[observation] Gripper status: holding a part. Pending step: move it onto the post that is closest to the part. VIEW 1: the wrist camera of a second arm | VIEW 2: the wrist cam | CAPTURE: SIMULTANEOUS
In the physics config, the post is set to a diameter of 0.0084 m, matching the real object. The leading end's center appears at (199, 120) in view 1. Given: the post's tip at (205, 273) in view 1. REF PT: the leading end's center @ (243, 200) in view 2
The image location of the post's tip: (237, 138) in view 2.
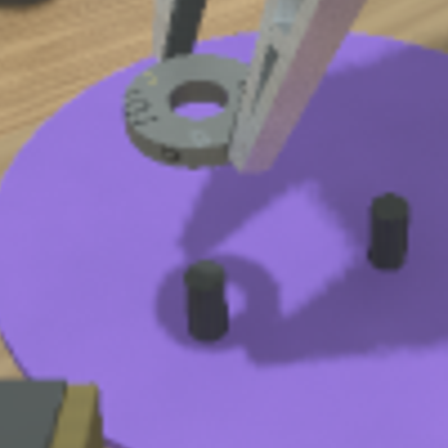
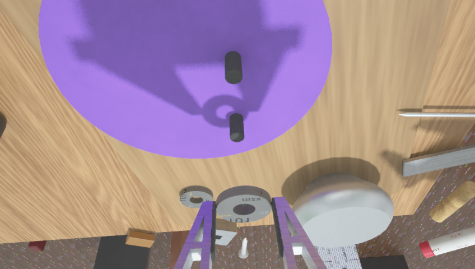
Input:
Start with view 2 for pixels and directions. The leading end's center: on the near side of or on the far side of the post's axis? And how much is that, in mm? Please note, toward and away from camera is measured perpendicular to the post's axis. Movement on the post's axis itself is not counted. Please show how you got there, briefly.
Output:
View 2: leading end at (243, 200), post at (237, 138)
View 1: leading end at (199, 120), post at (205, 273)
Let g be the gap along the axis, d the offset away from view 2's camera, and s the offset to the right in view 2
s ≈ 1.5 mm
In view 2 it looks 30.5 mm out along the axis: 0.75 g + 0.66 d = 30.5
In view 1 it looks 0.7 mm across the axis (right is positive): -0.93 d + 0.37 s = 0.7
Solving: g = 40.8 mm, d = -0.2 mm
Answer: Near side, 0.2 mm
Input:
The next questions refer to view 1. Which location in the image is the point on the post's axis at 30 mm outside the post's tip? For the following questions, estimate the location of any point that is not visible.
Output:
(198, 160)
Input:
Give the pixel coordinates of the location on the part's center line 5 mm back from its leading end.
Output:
(198, 99)
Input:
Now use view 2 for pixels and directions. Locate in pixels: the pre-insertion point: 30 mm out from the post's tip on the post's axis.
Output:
(239, 182)
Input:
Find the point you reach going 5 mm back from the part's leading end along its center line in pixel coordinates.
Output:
(244, 209)
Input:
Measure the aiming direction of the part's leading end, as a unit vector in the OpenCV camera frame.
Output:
[-0.04, -0.74, 0.67]
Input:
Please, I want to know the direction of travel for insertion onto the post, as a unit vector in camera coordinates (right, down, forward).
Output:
[-0.04, -0.74, 0.67]
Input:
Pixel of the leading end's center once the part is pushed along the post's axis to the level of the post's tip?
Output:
(239, 137)
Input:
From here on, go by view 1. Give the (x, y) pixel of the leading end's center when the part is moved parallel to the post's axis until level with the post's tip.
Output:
(208, 278)
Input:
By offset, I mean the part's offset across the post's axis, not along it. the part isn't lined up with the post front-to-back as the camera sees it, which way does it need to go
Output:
back, away from the camera
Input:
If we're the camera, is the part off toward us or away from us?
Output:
toward us
